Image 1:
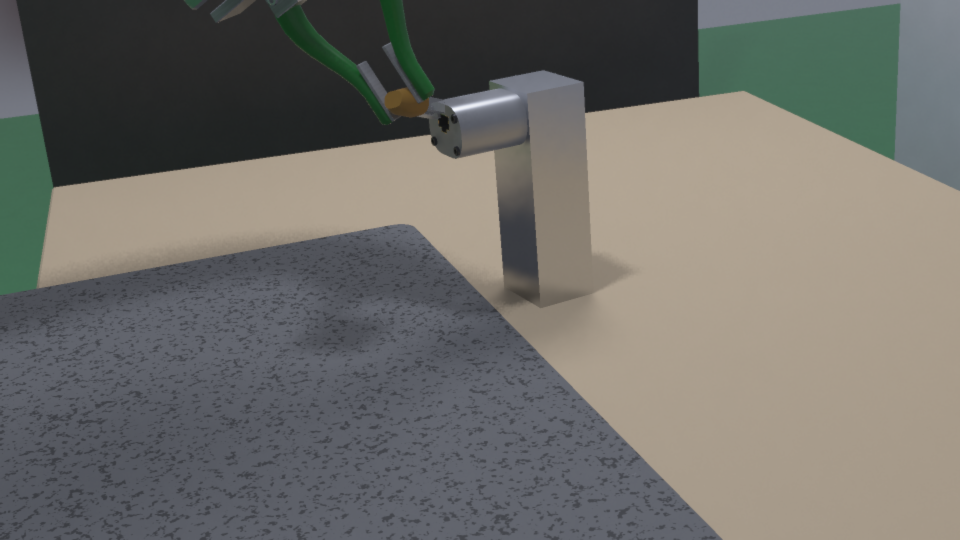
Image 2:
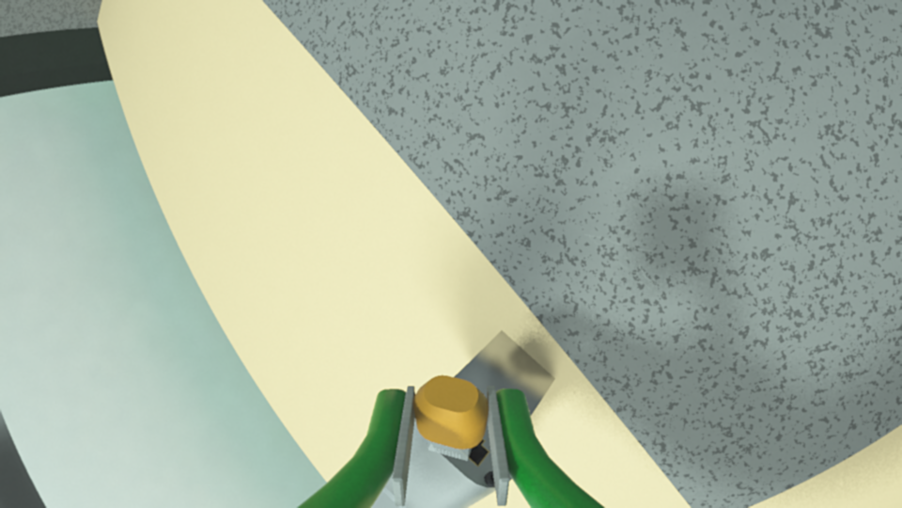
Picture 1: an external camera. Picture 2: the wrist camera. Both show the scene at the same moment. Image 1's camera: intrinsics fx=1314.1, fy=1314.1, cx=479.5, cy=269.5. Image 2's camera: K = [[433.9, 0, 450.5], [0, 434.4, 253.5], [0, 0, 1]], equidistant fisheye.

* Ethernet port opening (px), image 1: [443, 121]
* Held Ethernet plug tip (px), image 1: [436, 108]
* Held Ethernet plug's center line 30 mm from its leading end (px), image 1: [396, 100]
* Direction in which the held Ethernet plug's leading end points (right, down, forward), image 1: [0.65, 0.04, 0.76]
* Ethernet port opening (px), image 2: [469, 445]
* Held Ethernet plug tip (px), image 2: [451, 445]
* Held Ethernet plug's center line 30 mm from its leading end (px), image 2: [451, 398]
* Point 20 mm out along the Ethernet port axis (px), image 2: [504, 415]
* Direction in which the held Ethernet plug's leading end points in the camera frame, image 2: [0.00, 0.73, 0.69]
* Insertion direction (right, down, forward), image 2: [-0.46, 0.71, 0.53]
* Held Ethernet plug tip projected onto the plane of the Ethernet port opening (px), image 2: [442, 452]
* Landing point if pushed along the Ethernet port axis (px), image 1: [446, 106]
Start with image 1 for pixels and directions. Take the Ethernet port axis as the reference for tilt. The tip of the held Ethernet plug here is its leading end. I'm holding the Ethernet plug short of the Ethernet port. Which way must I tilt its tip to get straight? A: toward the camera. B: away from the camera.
A
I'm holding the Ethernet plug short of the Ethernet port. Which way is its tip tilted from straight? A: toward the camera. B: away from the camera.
B
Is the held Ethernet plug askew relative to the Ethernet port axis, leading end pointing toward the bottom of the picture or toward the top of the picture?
Down
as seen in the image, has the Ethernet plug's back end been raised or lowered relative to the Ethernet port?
it's been raised.
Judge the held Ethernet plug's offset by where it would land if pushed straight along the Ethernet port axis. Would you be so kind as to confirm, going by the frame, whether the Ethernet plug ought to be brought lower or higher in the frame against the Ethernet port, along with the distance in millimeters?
Lower, 7 mm
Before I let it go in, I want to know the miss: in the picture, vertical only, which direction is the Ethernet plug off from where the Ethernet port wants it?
Up
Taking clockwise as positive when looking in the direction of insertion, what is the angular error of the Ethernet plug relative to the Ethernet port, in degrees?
-20°
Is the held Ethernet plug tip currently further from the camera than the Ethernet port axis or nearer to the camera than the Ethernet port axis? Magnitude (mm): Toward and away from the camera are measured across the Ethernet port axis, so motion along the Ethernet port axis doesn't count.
Nearer, 7 mm
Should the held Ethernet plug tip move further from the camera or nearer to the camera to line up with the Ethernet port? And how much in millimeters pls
Further, 7 mm
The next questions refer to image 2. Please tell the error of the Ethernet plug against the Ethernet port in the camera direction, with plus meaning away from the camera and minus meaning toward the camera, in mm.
-9 mm
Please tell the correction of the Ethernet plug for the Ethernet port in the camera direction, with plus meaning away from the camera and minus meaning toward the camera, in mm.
+9 mm
